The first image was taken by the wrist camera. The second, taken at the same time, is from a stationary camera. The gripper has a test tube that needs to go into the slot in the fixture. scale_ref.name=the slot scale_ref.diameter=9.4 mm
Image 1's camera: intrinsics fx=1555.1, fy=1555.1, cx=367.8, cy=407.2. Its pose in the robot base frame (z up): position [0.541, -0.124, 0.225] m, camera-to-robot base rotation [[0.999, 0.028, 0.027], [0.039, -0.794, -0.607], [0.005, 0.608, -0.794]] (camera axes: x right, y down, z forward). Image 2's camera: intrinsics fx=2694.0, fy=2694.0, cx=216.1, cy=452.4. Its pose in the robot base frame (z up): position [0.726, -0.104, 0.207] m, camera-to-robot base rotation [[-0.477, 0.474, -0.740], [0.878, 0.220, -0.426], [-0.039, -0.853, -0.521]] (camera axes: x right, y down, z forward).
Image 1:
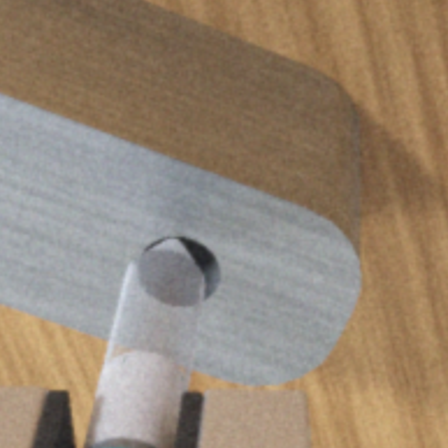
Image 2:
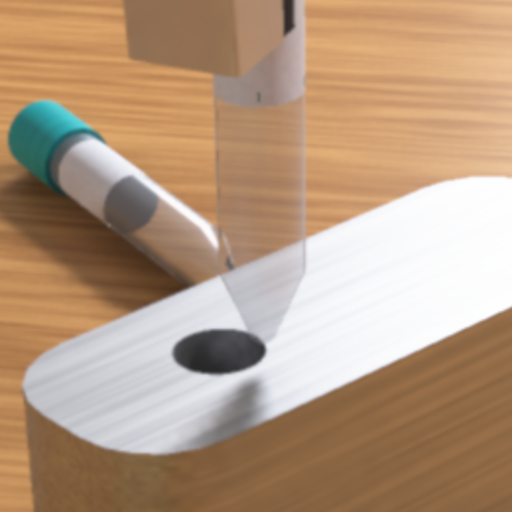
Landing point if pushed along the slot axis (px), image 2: (264, 360)
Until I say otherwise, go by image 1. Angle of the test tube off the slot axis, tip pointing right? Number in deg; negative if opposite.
0.7
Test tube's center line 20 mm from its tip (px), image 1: (151, 350)
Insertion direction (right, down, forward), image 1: [0.00, -0.61, 0.79]
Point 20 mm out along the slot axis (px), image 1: (161, 377)
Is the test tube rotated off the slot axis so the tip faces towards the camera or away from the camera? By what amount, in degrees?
0.6° away
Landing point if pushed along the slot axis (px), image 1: (174, 235)
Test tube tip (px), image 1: (172, 246)
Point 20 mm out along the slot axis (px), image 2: (211, 167)
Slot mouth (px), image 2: (219, 351)
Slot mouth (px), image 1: (179, 272)
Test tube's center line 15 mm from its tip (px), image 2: (261, 199)
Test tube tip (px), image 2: (263, 338)
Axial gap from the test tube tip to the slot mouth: 0.24 cm
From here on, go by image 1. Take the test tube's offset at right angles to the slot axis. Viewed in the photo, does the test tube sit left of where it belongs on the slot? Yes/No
Yes
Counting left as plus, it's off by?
1.2 mm
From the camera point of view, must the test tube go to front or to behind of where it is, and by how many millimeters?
To behind, 4.7 mm
